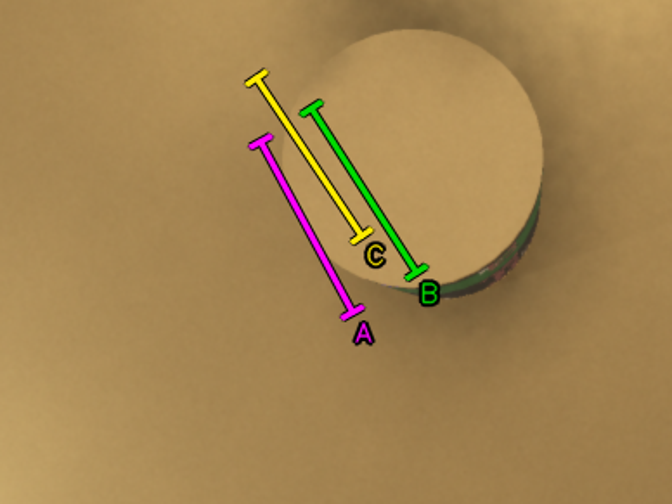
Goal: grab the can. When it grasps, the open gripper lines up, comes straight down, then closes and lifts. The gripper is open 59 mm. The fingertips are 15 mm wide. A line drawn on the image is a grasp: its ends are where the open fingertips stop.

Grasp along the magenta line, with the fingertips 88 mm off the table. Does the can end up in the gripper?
No
